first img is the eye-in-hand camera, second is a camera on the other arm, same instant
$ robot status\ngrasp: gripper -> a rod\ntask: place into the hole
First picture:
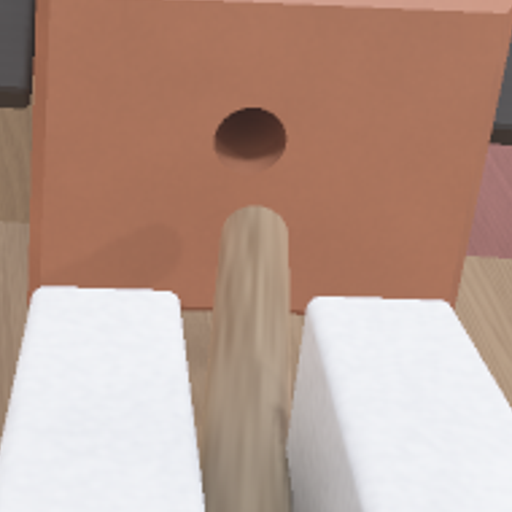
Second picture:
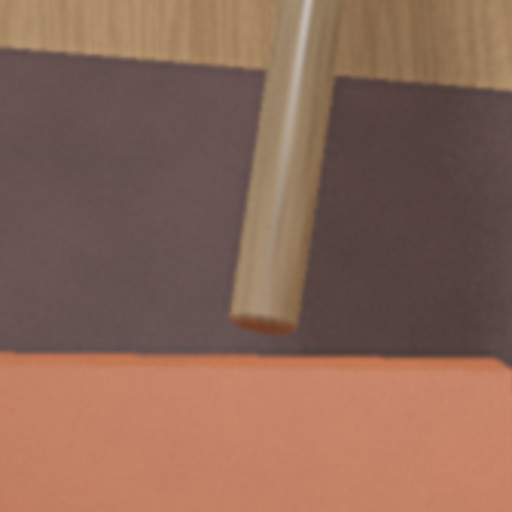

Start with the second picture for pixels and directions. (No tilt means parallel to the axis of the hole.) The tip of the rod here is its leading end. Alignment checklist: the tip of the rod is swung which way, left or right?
left
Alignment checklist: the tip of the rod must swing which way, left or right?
right
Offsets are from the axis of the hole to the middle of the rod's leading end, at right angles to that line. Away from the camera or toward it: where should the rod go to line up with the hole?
Toward it
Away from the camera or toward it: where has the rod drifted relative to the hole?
Away from it
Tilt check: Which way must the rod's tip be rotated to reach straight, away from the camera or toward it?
The tip must be rotated 6.2° toward the camera.
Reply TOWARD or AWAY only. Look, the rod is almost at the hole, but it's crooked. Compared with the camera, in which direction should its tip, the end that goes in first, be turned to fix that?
TOWARD
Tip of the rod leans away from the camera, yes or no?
Yes
